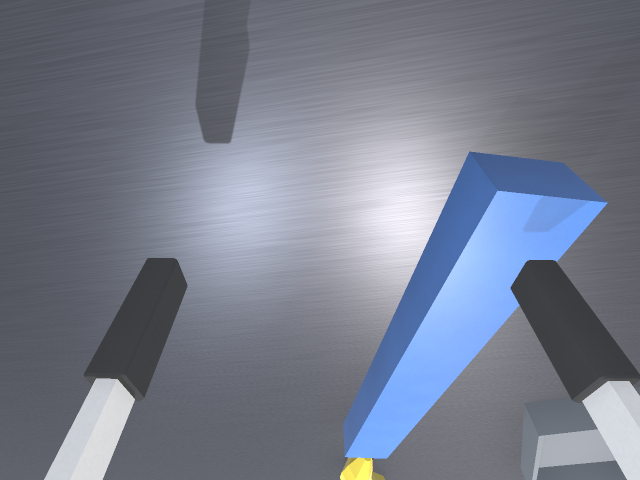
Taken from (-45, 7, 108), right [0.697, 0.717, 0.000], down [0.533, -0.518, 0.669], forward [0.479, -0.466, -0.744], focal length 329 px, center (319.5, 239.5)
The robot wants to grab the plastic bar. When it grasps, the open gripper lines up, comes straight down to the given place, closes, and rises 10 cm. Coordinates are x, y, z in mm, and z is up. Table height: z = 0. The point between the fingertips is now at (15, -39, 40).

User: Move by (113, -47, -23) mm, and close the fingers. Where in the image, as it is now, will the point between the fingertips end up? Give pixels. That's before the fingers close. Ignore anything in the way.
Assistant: (412, 375)

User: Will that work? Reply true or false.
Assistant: true
